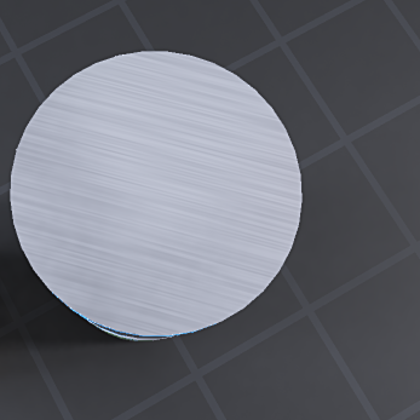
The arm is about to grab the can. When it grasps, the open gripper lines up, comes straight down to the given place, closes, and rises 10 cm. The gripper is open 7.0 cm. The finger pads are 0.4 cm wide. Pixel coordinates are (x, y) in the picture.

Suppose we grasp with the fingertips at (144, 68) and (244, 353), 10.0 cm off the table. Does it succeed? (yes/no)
yes
